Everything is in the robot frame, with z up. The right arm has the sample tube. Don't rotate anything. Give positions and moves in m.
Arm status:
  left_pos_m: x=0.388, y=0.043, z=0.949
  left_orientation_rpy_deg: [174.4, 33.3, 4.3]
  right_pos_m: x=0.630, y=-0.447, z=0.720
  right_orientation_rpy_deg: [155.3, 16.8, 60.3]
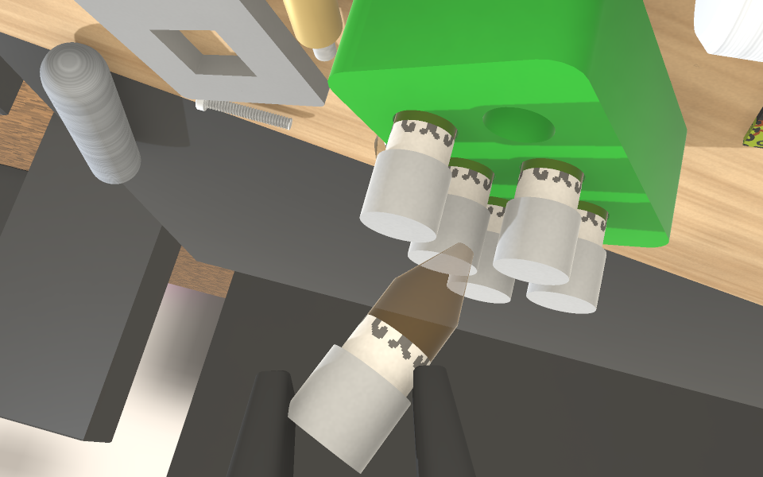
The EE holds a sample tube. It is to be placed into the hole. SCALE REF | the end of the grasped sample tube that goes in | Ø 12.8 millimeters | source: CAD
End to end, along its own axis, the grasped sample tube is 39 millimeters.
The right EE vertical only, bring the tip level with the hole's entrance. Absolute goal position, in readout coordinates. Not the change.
x=0.630, y=-0.447, z=0.692
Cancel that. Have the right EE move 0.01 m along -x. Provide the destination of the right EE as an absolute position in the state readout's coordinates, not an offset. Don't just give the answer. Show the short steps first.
Now at x=0.630, y=-0.447, z=0.720
Move by x=-0.010, y=0.000, z=0.000
x: 0.630 - 0.010 = 0.620
y: -0.447 + 0.000 = -0.447
z: 0.720 + 0.000 = 0.720
Answer: x=0.620, y=-0.447, z=0.720
